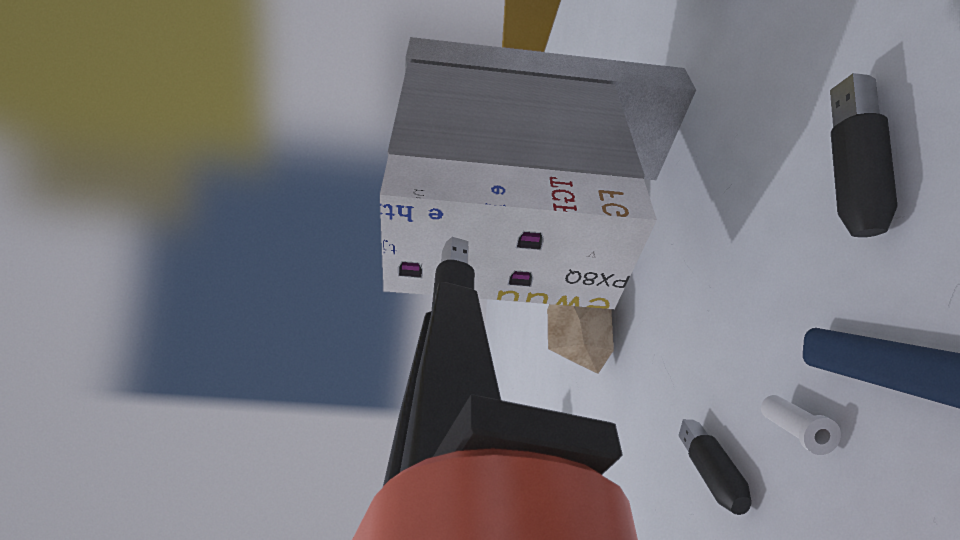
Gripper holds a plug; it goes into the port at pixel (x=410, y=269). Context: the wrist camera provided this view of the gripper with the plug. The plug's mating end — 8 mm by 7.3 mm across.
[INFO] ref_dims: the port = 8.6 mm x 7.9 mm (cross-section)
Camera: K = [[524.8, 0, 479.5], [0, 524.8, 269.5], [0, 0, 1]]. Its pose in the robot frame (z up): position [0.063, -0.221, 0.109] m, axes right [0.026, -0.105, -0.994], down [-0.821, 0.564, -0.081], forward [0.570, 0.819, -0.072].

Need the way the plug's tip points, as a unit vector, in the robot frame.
[0.98, 0.18, -0.01]

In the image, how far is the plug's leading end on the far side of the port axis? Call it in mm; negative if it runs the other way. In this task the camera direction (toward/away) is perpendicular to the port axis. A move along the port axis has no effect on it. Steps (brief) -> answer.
Tip at (456, 246), port at (410, 269)
Gap along the axis ≈ 9.0 mm
Pushed straight in, it lands at (457, 227)
Its miss has a component of 46.6 px nearer to the camera
Scale that way ≈ 1.96 px/mm
Offset = 46.6 / 1.96 = 23.8 mm
Answer: -23.8

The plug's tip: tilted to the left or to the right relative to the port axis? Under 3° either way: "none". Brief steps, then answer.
Tip at (456, 246)
10 mm back along its center line: (455, 267)
If it were straight, that would be at (455, 268)
The difference has a component of 0.2 px to the left
At about 3.14 px/mm, that's 0.2 / 3.14 = 0.1 mm
Its rear end leans asin(0.1 / 10) = 1° that way, so its tip points to the right
Answer: none

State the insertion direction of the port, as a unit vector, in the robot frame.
[0.99, 0.14, 0.00]

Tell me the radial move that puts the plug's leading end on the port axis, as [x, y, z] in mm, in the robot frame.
[-3.2, 23.1, 16.0]

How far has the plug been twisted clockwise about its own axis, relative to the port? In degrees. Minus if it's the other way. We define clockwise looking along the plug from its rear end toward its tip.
14

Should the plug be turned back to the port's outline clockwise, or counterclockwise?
counterclockwise

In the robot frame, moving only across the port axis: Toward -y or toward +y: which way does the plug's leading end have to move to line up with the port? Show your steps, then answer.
Move to the right ≈ -15.4 mm, along [0.00, 0.03, -1.00]
Move further from the camera ≈ 23.8 mm, along [-0.14, 0.99, 0.03]
y: -15.4 × 0.03 + 23.8 × 0.99 = 23.1 mm
Answer: +y
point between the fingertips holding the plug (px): (450, 302)
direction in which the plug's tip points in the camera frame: [0.01, -0.70, 0.71]
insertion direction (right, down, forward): [0.01, -0.73, 0.68]
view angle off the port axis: 48°
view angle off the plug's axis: 42°
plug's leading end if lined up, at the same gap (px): (407, 287)
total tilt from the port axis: 3°
